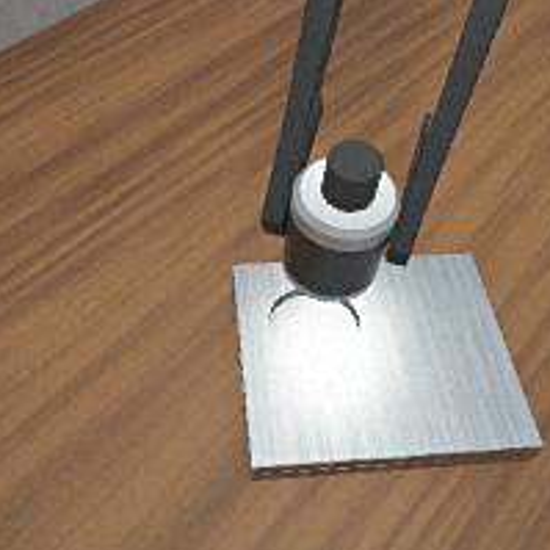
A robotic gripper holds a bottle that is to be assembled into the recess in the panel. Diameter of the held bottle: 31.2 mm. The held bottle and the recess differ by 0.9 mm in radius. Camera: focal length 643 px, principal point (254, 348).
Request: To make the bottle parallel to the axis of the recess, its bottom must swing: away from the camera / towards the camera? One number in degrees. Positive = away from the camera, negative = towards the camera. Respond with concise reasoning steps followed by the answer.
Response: Bottom at (328, 266)
30 mm back along its center line: (344, 205)
If it were straight, that would be at (341, 198)
The difference has a component of 6.7 px towards the camera
At about 2.36 px/mm, that's 6.7 / 2.36 = 2.8 mm
Its back end leans asin(2.8 / 30) = 5° that way, so its bottom points away from the camera
Answer: -5

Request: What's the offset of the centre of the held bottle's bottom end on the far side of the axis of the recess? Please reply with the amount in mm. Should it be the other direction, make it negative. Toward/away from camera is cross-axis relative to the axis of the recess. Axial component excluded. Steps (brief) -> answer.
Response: Bottom at (328, 266), recess at (314, 322)
Gap along the axis ≈ 22.8 mm
Pushed straight in, it lands at (320, 308)
Its miss has a component of 14.2 px away from the camera
Scale that way ≈ 2.21 px/mm
Offset = 14.2 / 2.21 = 6.4 mm
Answer: 6.4
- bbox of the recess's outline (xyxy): [268, 286, 360, 360]
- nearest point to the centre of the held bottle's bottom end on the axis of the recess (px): (321, 280)
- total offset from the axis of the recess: 6.6 mm
